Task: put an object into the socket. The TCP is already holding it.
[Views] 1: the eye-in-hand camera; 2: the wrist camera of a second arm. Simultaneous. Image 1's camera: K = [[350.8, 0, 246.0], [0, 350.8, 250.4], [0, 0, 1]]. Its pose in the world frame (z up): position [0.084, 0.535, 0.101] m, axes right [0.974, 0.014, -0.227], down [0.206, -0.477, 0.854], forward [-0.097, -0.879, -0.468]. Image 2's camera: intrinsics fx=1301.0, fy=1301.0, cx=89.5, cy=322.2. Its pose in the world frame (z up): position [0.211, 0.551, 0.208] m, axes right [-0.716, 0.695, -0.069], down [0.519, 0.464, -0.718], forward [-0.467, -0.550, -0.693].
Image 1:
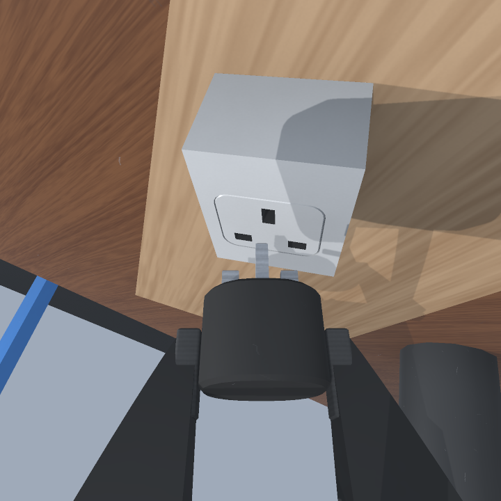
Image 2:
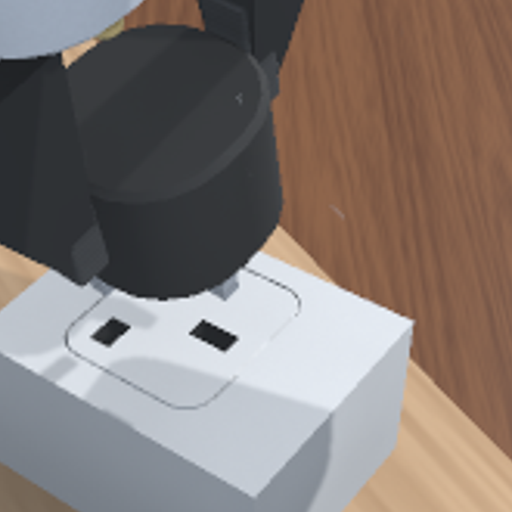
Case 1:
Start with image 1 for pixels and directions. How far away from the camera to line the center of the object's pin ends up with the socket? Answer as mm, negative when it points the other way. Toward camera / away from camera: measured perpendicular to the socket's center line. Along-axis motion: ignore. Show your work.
Image 1: tip at (260, 259), socket at (269, 228)
Image 2: tip at (185, 267), socket at (182, 320)
Let g be the gap along the axis, d the offset away from image 1's camera, and s the offset to the right in image 1
s ≈ -0.4 mm
In image 1 it looks 11.6 mm out along the axis: 0.84 g + 0.54 d = 11.6
In image 2 it looks 0.8 mm across the axis (right is positive): -0.68 d - 0.73 s = 0.8
Solving: g = 14.3 mm, d = -0.7 mm
Answer: 0.7

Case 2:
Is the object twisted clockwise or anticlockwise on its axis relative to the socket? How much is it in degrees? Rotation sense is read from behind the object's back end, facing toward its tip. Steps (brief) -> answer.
Across its tip, its midline runs from (220, 259) to (300, 259)
Matched to the socket, that would run from (221, 261) to (300, 258)
So it's rolled about 5° clockwise
Answer: Clockwise, 5°

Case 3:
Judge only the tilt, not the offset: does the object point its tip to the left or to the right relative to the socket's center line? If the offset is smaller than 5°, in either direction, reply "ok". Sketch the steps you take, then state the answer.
Tip at (260, 259)
30 mm back along its center line: (262, 342)
If it were straight, that would be at (240, 341)
The difference has a component of 21.3 px to the right
At about 3.18 px/mm, that's 21.3 / 3.18 = 6.7 mm
Its back end leans asin(6.7 / 30) = 13° that way, so its tip points to the left
Answer: Left

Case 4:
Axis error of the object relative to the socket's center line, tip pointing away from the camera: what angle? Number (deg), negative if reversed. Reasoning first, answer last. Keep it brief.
If it were straight, the object would be seen about 63° from end-on
It's seen about 60° from end-on
Its back end leans 63 - 60 = 3° nearer to the camera, so its tip points further from the camera
Answer: 3
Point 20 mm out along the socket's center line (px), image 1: (257, 275)
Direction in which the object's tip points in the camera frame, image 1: [0.00, -0.86, 0.51]
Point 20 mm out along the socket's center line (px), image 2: (180, 243)
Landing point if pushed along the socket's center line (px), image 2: (187, 321)
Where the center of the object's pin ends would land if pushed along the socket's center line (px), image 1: (268, 226)

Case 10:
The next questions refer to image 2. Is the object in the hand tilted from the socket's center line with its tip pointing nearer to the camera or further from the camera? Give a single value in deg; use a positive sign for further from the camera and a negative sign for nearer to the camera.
11

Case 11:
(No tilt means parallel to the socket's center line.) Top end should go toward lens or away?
away
